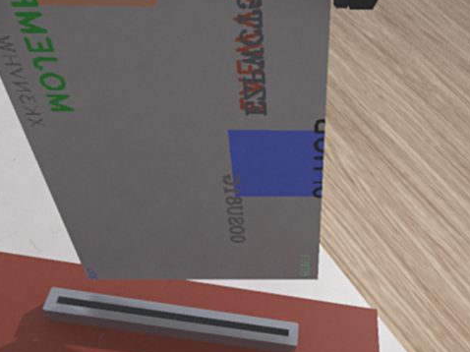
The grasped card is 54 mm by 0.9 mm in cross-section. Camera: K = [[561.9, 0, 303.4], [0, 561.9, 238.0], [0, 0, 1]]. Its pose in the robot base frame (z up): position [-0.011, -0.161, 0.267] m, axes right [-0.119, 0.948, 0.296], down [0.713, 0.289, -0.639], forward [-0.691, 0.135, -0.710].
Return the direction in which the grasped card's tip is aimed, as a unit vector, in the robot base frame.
[-0.02, 0.29, -0.96]
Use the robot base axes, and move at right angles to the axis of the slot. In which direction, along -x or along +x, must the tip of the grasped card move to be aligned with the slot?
+x
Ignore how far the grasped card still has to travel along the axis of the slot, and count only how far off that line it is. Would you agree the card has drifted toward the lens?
No
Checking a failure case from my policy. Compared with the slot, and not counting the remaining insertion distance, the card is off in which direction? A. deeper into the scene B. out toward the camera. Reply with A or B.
A
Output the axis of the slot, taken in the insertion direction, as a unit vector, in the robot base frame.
[-0.01, 0.10, -0.99]
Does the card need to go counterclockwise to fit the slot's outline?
No
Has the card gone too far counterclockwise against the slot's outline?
Yes
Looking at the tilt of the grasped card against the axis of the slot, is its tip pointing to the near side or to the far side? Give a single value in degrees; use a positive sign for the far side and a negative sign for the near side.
-1
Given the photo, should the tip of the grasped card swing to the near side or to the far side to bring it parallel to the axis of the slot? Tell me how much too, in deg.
Far side, 1°
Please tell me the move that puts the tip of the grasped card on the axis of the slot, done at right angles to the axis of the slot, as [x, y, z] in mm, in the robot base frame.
[6.1, -4.6, -0.5]
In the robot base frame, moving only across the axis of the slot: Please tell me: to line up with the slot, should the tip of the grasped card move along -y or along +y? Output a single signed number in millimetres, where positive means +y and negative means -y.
-4.6
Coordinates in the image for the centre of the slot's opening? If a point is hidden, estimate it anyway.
[175, 316]
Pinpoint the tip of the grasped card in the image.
[203, 278]
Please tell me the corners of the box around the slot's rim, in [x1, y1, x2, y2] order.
[57, 296, 287, 336]
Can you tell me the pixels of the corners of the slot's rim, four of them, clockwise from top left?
[60, 296], [287, 329], [287, 336], [57, 303]
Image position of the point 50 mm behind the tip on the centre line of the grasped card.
[168, 95]
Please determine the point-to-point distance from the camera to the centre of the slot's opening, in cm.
13.9 cm
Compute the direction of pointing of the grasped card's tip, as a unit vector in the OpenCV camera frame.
[-0.01, 0.68, 0.73]
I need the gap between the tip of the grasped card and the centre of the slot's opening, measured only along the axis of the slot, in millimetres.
8.9 mm
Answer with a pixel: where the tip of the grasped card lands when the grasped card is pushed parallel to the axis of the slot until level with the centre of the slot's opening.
[201, 300]
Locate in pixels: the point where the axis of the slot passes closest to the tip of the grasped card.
[177, 295]
